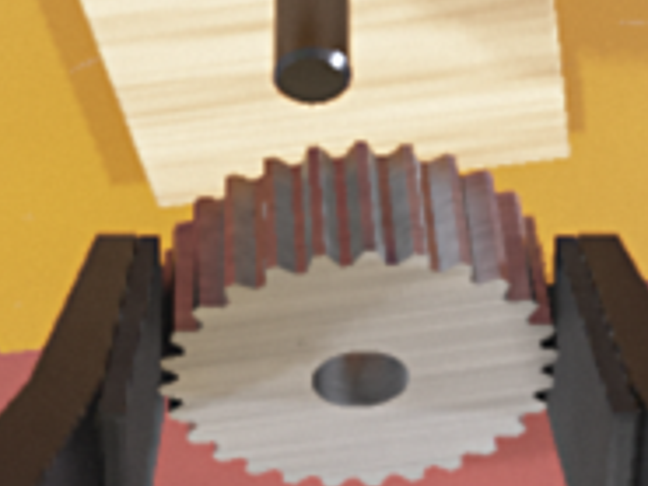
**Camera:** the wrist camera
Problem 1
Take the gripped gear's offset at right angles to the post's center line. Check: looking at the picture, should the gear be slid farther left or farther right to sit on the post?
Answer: Farther left

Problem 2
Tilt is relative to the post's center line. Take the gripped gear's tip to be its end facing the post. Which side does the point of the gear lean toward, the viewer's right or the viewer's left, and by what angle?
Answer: The viewer's left, 2.4°

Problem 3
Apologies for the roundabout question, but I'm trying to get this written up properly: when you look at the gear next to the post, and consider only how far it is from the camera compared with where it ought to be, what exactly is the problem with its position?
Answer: It's too far from the camera

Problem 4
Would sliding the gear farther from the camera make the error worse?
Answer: Yes

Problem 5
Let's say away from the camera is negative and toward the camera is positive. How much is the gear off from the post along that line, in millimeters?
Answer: -2 mm
